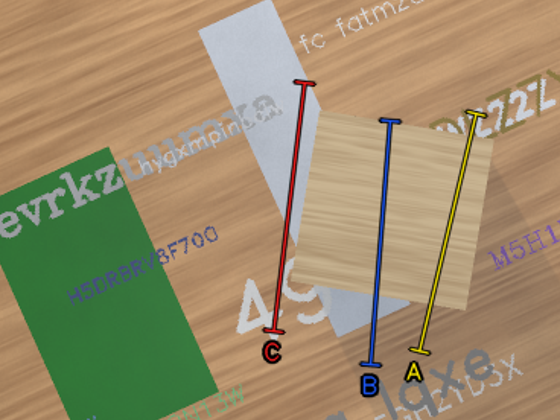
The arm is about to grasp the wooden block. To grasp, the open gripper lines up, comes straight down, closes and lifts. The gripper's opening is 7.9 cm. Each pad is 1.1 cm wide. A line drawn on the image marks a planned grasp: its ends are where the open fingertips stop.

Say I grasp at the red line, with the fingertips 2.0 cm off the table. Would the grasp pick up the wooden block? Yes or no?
No
